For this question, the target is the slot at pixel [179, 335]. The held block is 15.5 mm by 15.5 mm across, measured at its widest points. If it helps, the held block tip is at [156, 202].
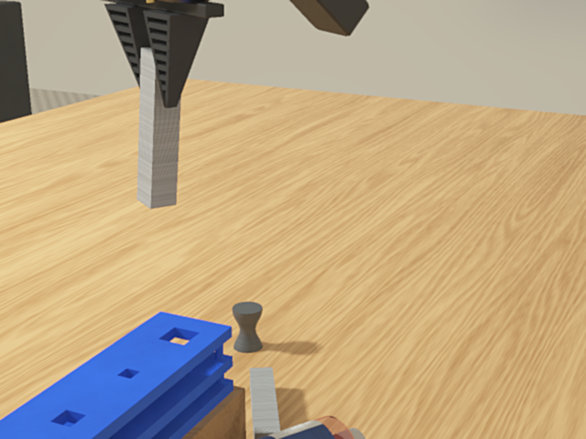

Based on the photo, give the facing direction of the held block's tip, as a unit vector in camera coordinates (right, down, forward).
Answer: [-0.09, 0.93, 0.36]

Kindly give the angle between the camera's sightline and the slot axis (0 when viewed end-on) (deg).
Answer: 64°

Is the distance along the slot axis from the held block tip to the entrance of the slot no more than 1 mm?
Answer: no

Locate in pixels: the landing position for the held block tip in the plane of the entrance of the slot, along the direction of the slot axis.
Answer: [163, 320]

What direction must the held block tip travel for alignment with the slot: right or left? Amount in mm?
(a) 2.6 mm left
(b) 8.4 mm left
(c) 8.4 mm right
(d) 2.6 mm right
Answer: c

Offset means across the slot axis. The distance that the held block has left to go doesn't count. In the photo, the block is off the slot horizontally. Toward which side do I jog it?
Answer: The right side

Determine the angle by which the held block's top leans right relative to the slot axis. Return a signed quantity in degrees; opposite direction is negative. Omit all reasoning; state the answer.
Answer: 5

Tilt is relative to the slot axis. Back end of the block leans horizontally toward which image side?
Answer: Right

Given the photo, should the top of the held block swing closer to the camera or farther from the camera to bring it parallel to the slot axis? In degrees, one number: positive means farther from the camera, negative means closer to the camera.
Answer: 3

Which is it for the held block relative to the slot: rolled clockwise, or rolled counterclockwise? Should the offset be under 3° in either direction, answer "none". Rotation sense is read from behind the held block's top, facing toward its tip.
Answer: clockwise

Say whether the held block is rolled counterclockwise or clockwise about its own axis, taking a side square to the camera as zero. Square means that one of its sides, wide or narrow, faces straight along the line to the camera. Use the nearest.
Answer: counterclockwise

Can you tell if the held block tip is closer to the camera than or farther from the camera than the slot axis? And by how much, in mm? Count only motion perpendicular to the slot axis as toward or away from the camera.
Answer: farther, 21.1 mm

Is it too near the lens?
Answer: No
